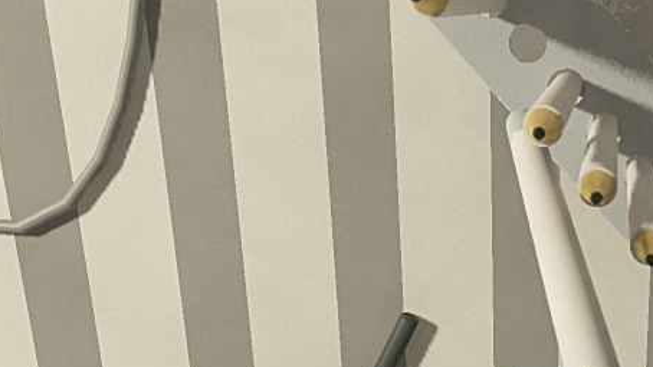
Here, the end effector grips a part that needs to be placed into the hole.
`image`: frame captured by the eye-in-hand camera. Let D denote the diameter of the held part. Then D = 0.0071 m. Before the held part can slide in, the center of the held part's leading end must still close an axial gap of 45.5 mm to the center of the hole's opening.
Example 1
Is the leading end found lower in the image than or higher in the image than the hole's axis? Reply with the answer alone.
Lower
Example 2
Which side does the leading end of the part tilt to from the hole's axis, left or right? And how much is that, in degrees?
10° left
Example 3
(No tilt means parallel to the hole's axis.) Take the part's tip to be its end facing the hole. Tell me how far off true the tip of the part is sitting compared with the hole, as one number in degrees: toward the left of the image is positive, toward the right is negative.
10°
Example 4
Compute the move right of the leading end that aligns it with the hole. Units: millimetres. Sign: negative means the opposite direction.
-2.3
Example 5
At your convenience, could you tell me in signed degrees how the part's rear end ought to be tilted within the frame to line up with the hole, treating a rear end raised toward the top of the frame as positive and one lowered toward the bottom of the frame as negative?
+13°
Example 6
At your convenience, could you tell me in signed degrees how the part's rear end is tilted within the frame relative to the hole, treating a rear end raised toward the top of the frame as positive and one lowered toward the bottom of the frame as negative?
-13°
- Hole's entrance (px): x=527, y=43
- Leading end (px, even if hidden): x=522, y=123
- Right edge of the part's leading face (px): x=534, y=122
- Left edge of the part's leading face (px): x=510, y=124
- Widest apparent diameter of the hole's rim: 40 px
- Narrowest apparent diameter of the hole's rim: 37 px
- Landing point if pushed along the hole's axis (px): x=538, y=103
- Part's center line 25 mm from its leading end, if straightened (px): x=510, y=138
